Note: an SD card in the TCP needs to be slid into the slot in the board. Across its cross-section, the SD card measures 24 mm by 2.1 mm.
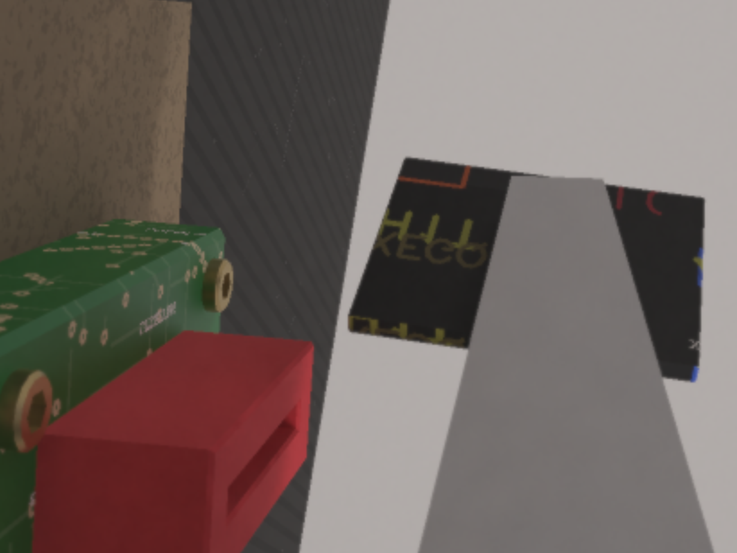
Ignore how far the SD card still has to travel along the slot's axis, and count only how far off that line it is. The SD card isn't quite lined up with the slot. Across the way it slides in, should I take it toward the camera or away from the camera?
toward
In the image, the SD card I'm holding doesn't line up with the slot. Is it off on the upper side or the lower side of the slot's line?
upper
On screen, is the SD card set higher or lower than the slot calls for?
higher
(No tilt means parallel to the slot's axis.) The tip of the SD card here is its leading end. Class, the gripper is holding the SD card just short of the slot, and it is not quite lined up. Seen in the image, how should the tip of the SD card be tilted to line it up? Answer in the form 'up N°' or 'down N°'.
down 3.1°
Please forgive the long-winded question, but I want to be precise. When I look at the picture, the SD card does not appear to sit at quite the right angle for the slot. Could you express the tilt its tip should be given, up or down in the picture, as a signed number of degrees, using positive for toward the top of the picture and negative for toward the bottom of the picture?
-3.1°
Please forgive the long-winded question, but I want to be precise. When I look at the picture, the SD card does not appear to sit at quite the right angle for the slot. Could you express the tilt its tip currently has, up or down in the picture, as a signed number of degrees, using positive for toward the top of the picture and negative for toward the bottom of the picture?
+3.1°
